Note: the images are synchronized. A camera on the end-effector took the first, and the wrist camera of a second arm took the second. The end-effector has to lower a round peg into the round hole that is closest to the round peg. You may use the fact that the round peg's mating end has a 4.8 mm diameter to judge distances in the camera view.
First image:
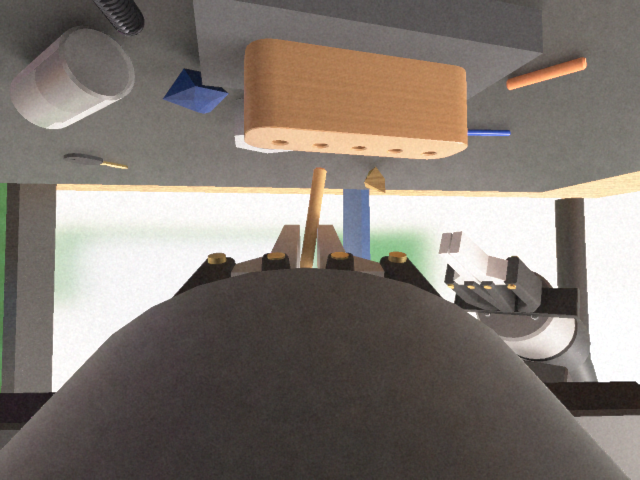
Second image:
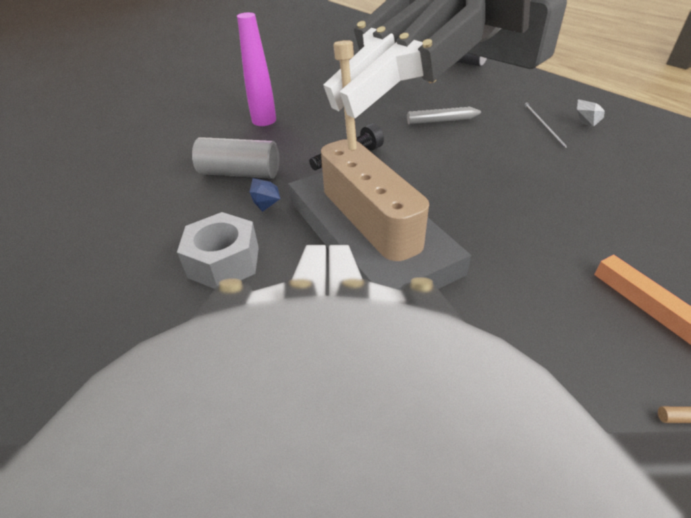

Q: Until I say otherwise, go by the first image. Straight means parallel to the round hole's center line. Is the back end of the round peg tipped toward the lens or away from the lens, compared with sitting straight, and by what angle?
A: Toward the lens, 3°
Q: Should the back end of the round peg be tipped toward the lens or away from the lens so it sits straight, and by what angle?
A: Away from the lens, 3°
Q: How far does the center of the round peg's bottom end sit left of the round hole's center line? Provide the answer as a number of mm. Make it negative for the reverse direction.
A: 0.0
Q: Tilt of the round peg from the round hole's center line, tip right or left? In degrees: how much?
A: right, 8°
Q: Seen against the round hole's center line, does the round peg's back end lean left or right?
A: left
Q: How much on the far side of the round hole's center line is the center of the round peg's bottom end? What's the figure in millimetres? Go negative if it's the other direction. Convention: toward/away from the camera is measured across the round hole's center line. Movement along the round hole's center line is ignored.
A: -0.9
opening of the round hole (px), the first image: (320, 145)
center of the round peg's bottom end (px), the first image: (320, 168)
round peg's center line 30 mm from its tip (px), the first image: (308, 248)
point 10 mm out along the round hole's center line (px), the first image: (320, 172)
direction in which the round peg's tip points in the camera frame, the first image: [0.14, -0.99, 0.10]
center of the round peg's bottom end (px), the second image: (352, 149)
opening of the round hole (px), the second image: (351, 164)
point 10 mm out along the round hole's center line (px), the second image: (351, 148)
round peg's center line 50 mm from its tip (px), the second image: (343, 52)
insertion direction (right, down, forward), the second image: [0.03, 0.72, 0.69]
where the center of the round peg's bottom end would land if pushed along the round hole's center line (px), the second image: (352, 163)
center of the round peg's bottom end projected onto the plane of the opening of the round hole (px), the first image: (320, 145)
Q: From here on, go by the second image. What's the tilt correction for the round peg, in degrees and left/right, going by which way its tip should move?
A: 3° left
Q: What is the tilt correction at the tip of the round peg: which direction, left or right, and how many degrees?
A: Left, 3°
